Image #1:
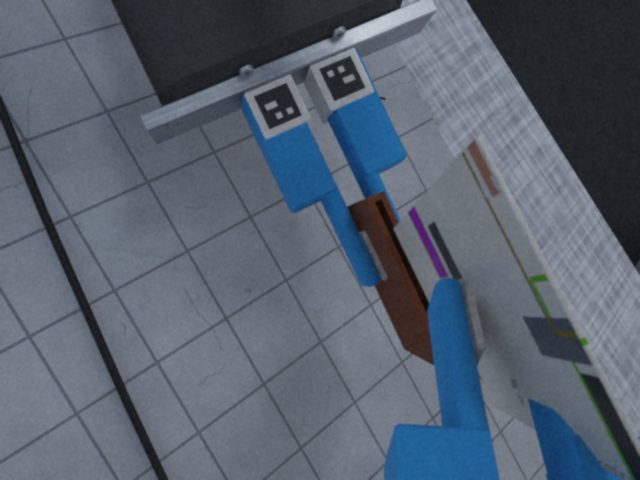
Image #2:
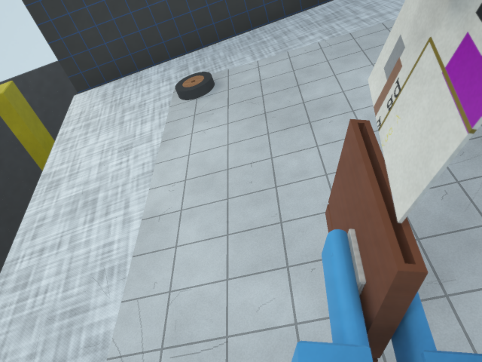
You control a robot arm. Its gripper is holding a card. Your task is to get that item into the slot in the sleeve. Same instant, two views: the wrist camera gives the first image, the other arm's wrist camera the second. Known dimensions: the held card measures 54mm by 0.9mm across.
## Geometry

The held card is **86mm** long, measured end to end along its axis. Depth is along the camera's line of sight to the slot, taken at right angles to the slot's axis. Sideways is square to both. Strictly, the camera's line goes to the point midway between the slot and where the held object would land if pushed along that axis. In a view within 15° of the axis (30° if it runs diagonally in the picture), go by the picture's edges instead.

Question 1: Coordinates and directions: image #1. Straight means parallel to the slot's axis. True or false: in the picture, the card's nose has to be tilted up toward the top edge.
True
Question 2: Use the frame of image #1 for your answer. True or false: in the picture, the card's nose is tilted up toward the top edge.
False
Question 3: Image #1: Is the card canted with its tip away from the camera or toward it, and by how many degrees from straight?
Tip away from the camera, 11°
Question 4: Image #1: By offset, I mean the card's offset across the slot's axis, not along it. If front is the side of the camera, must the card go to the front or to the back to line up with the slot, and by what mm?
To the front, 4.9 mm.
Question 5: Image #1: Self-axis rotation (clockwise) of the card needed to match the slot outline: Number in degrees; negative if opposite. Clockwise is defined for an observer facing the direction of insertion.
-1
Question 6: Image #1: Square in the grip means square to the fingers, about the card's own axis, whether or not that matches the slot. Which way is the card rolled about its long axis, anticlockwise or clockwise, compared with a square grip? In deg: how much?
28 deg anticlockwise
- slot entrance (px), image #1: [416, 282]
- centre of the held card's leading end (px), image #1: [434, 309]
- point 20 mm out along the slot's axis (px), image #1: [441, 286]
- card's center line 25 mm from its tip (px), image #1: [455, 310]
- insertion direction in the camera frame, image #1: [-0.17, 0.03, 0.99]
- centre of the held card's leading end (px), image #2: [381, 140]
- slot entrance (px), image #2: [380, 178]
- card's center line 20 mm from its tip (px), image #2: [418, 76]
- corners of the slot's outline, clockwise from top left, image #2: [357, 122], [364, 123], [415, 263], [404, 262]
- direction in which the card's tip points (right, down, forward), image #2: [-0.15, 0.64, 0.75]
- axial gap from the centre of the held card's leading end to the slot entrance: 6.4 mm
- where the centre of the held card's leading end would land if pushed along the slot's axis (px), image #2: [375, 159]
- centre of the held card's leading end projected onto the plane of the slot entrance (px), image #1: [426, 307]
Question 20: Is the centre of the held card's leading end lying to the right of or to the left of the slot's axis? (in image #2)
left
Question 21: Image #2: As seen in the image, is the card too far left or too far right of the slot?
Too far left
